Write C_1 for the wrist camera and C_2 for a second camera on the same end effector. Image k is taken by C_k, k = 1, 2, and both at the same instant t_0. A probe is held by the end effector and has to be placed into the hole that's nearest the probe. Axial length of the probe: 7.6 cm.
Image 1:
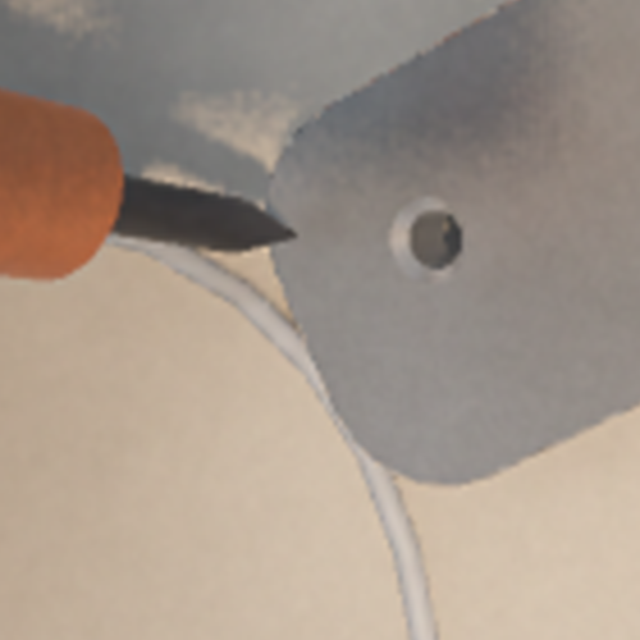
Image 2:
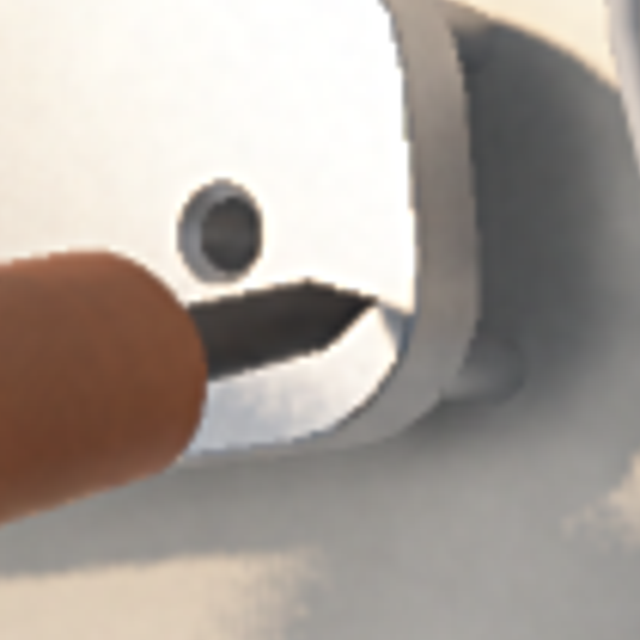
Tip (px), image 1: (293, 235)
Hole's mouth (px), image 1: (429, 240)
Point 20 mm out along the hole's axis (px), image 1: (301, 260)
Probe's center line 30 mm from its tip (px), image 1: (28, 188)
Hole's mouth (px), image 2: (220, 233)
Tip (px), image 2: (373, 300)
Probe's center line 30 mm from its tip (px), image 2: (74, 374)
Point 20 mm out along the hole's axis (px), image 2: (4, 197)
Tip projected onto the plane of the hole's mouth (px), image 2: (375, 300)
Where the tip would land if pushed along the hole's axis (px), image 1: (294, 235)
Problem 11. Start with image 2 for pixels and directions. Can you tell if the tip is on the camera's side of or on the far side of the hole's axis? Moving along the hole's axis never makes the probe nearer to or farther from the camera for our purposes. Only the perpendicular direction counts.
Camera's side
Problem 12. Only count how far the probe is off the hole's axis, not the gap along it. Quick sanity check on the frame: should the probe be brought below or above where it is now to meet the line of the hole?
Above
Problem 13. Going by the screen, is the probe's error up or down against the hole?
The error is down on the screen.
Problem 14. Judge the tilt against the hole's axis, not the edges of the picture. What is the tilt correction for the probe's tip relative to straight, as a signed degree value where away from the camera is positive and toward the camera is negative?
-4°
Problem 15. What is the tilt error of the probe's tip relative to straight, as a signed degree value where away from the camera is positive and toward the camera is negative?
+4°
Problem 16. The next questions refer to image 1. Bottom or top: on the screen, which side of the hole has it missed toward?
top
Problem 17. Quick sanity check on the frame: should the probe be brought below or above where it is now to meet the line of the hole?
Below
